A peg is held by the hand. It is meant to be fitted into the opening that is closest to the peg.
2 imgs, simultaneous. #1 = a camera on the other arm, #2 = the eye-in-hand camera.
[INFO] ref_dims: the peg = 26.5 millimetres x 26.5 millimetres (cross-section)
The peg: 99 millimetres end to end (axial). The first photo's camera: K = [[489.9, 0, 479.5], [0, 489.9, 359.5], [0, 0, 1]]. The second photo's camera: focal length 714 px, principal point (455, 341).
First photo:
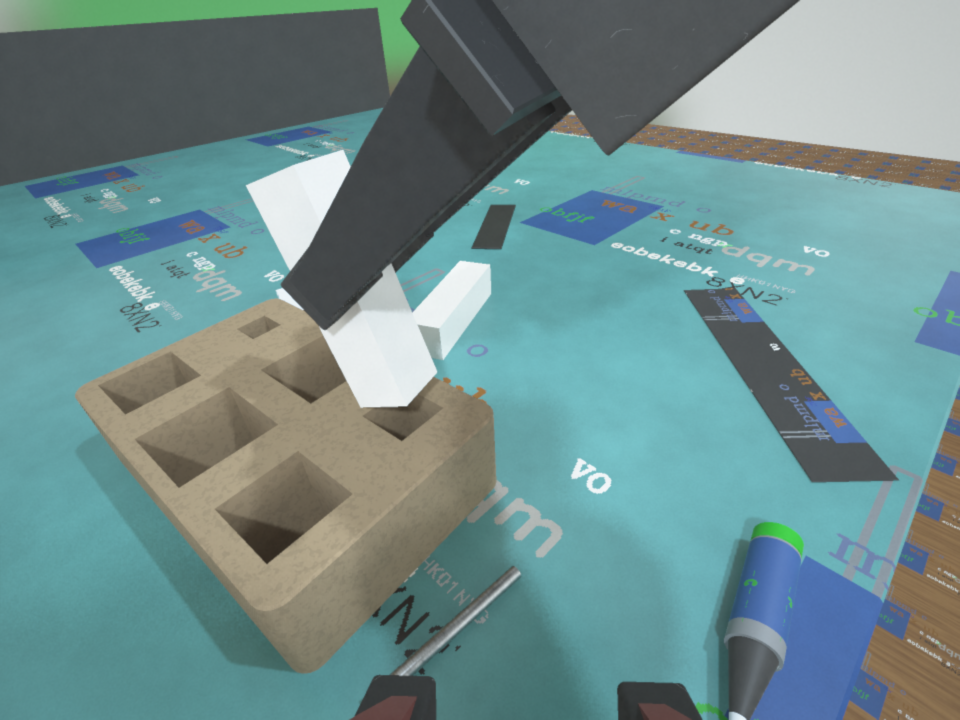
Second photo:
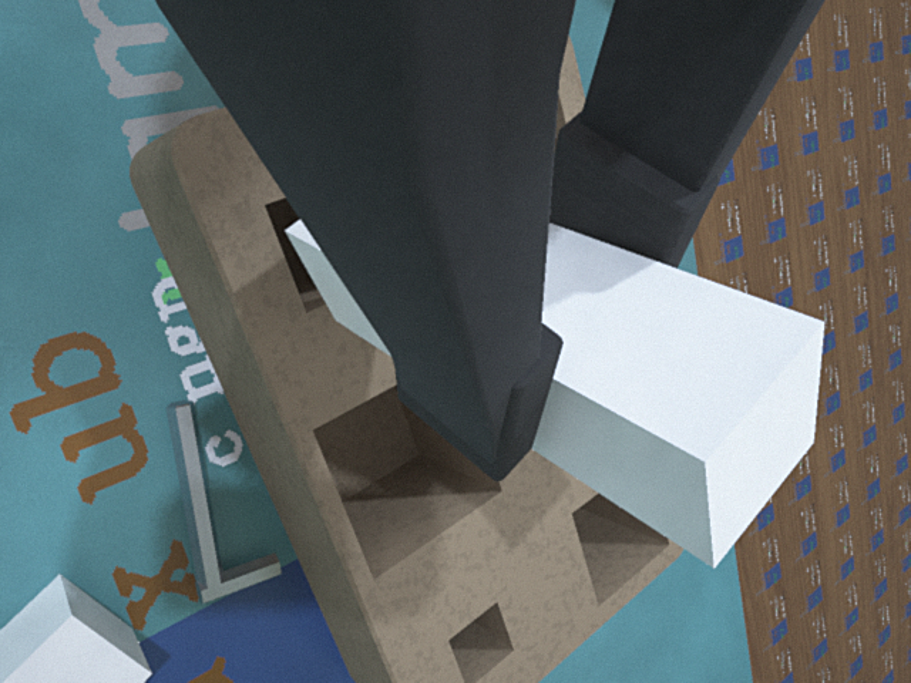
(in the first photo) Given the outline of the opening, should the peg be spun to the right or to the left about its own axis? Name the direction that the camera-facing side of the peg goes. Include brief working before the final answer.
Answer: Across its tip, its midline runs from (382, 406) to (414, 373)
Matched to the opening, that would run from (377, 406) to (420, 373)
So it's rolled about 15° to the right
=> left
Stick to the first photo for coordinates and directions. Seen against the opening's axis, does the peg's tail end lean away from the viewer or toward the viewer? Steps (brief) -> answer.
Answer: If it were straight, the peg would be seen about 51° from end-on
It's seen about 66° from end-on
Its tail end leans 66 - 51 = 15° away from the viewer, so its tip points toward the viewer
=> away
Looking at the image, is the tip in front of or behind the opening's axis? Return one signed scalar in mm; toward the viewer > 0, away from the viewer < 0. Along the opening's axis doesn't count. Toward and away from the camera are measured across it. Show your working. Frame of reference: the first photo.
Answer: The first photo: tip at (399, 389), opening at (403, 412)
The second photo: tip at (356, 243), opening at (335, 240)
Let g be the gap along the axis, d the offset away from the first photo's camera, and s the offset to the right in the first photo
s ≈ 0.3 mm
In the first photo it looks 10.3 mm out along the axis: 0.75 g + 0.66 d = 10.3
In the second photo it looks 0.8 mm across the axis (down is positive): 0.95 d - 0.32 s = 0.8
Solving: g = 12.9 mm, d = 0.9 mm
=> -0.9
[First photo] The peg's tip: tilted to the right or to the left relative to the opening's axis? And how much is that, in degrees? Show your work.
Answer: Tip at (399, 389)
50 mm back along its center line: (352, 288)
If it were straight, that would be at (380, 291)
The difference has a component of 28.5 px to the left
At about 2.55 px/mm, that's 28.5 / 2.55 = 11.2 mm
Its tail end leans asin(11.2 / 50) = 13° that way, so its tip points to the right
=> 13° right
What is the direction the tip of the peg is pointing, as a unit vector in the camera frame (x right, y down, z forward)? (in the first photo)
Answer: [0.32, 0.85, 0.41]
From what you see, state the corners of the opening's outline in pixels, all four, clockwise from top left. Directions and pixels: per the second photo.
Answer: (264, 204), (363, 169), (397, 272), (306, 313)
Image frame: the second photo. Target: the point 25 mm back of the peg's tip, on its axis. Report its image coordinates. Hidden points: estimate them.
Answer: (425, 278)
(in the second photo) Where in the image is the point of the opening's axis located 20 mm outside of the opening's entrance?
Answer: (373, 238)
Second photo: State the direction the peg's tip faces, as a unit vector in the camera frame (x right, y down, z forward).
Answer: [-0.65, -0.38, 0.66]
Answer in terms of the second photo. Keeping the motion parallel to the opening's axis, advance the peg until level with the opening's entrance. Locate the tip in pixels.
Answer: (333, 244)
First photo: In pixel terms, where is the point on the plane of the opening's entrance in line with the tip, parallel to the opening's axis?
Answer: (403, 410)
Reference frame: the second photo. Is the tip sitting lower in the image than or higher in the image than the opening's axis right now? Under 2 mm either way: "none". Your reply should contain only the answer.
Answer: none
